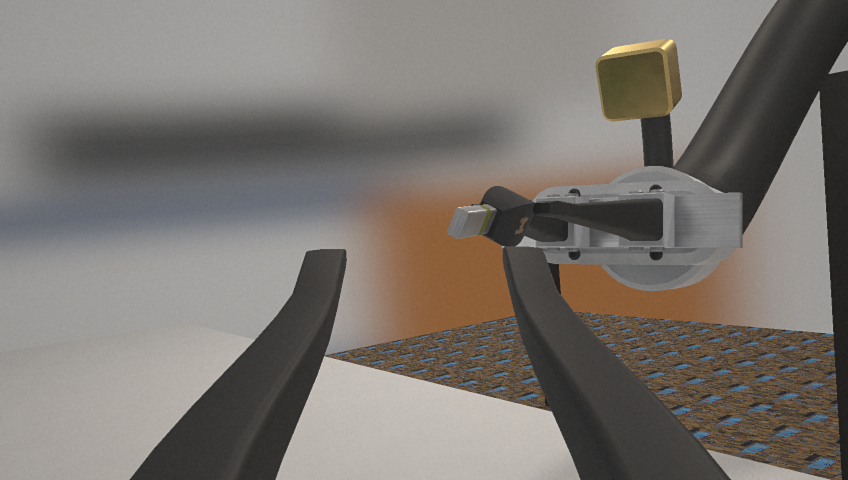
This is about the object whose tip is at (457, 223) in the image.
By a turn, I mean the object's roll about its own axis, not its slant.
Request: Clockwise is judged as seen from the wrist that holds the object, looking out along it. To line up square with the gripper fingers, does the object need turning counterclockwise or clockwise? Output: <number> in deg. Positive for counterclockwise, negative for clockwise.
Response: -27
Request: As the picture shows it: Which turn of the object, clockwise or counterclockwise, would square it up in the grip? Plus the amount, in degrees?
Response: Counterclockwise, 27°
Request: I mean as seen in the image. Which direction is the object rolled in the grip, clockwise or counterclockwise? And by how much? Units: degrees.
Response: Clockwise, 27°
